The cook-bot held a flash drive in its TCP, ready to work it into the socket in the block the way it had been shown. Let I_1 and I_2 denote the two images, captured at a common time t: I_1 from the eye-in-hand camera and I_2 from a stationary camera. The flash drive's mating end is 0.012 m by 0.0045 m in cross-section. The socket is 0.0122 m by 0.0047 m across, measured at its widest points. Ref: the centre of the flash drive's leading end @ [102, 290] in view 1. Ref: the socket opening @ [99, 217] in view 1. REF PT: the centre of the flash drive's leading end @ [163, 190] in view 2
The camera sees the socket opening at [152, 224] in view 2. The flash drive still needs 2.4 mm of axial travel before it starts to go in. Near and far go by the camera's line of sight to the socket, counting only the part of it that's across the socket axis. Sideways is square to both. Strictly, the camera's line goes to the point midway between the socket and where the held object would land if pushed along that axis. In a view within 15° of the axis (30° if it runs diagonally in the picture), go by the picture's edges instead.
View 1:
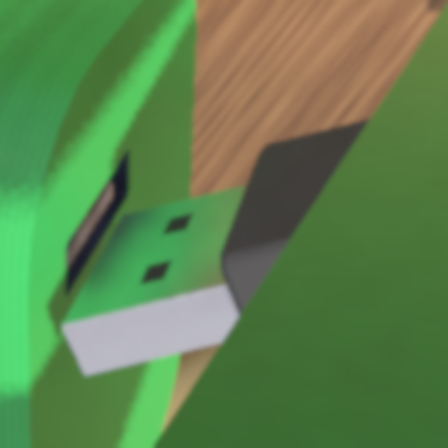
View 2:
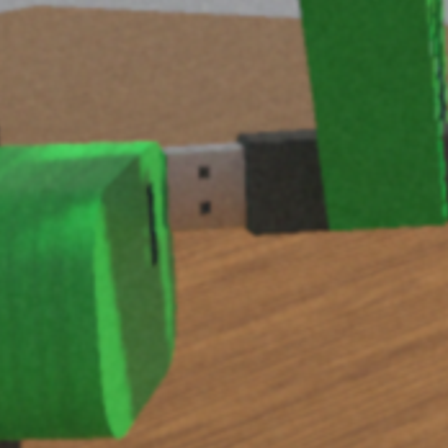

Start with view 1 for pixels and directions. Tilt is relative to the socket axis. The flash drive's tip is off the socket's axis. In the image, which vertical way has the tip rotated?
Down

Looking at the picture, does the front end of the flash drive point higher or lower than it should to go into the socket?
lower

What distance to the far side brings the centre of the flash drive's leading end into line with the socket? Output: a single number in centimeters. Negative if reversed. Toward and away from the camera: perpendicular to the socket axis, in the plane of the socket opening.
+0.30

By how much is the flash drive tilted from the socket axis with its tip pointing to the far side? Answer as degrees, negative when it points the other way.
+13
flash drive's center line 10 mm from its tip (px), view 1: [235, 258]
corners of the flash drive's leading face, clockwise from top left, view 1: [120, 213], [140, 260], [82, 378], [57, 327]
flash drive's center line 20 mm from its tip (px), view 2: [295, 181]
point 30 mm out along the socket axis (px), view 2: [353, 220]
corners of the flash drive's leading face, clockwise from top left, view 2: [159, 147], [165, 152], [167, 232], [162, 226]
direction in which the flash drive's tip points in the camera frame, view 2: [-0.99, 0.06, -0.15]
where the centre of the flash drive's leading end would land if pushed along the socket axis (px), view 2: [147, 190]
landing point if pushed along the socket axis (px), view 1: [69, 287]
